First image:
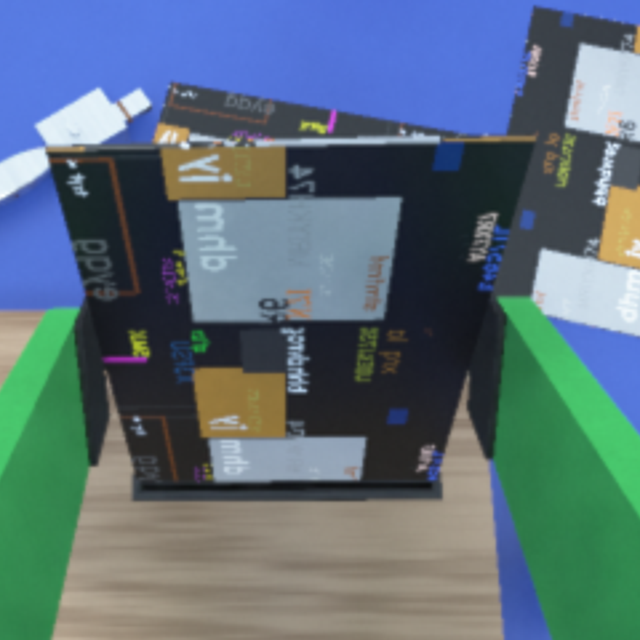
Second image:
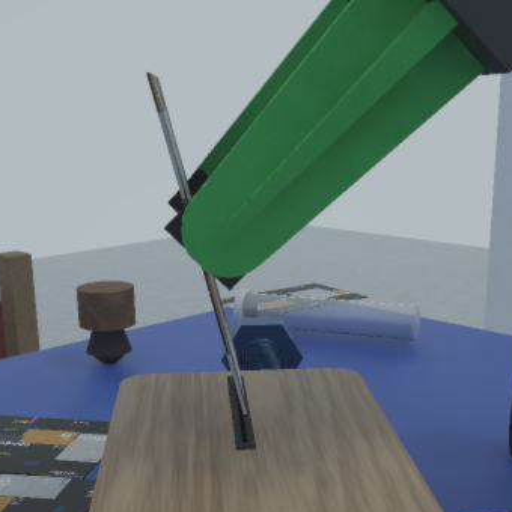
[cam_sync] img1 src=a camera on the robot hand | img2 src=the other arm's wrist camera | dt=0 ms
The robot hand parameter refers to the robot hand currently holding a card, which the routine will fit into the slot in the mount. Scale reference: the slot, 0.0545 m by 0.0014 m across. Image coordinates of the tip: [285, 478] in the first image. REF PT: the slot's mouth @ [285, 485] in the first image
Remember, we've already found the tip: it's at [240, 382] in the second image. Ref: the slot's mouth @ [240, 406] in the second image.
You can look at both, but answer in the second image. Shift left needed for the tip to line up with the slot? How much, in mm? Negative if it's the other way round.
0.1
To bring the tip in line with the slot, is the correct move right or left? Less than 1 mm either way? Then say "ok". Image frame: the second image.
ok
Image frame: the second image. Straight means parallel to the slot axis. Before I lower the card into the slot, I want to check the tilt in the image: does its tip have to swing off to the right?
No
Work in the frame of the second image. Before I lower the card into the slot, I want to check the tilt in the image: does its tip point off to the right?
Yes
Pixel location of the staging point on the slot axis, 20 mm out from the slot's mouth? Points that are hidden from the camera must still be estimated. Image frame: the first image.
[285, 463]
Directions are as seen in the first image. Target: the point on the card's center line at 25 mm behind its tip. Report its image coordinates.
[285, 411]
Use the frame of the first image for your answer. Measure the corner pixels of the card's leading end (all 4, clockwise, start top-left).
[144, 477], [428, 475], [428, 480], [144, 481]
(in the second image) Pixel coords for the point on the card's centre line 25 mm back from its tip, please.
[216, 299]
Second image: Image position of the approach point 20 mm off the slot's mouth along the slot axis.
[238, 339]
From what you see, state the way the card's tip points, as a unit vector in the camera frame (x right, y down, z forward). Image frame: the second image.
[0.26, 0.92, 0.30]
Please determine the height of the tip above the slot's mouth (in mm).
7.3 mm
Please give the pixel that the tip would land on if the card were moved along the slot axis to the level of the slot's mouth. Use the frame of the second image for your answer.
[240, 406]
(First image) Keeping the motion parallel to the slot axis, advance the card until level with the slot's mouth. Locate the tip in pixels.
[285, 486]
